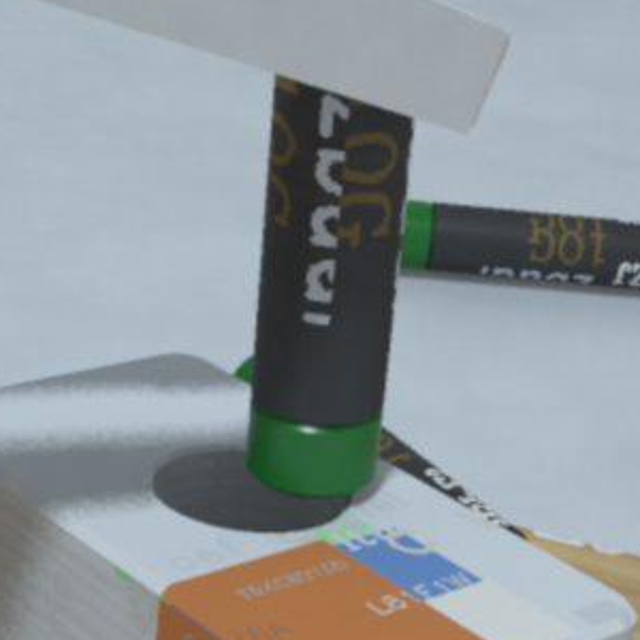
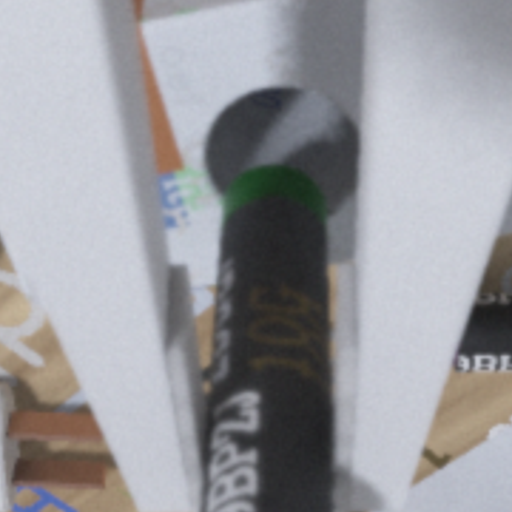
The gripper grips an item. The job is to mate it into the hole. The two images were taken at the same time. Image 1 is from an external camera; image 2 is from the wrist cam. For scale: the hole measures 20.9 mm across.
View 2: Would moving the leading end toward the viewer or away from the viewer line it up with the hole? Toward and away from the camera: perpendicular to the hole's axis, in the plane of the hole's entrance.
toward

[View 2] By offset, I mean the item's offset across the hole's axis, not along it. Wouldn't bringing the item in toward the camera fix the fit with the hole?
Yes

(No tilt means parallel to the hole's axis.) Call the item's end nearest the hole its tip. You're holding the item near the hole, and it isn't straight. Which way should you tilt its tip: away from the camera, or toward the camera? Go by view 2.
toward

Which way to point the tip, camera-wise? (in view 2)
Toward the camera.

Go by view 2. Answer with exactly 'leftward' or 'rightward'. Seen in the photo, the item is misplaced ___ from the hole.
leftward

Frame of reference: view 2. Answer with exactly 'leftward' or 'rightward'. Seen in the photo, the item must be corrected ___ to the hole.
rightward
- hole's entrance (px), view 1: (250, 486)
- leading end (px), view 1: (310, 473)

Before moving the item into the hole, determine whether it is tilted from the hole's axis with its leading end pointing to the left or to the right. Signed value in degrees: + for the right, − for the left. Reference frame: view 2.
0
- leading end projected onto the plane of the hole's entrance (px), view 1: (309, 484)
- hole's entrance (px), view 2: (283, 159)
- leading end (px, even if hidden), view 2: (274, 206)
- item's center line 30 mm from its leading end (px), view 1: (335, 208)
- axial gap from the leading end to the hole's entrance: 1.3 mm
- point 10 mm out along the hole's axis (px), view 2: (283, 201)
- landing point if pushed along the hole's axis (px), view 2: (274, 201)
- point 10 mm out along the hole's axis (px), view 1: (259, 400)
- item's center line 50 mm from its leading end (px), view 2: (269, 450)

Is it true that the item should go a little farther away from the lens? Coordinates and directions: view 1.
No

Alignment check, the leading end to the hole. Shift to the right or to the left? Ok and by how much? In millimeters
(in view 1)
left, 6.3 mm

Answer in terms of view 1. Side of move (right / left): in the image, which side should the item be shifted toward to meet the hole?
Left

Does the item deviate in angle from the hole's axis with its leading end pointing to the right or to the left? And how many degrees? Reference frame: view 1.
right, 2°
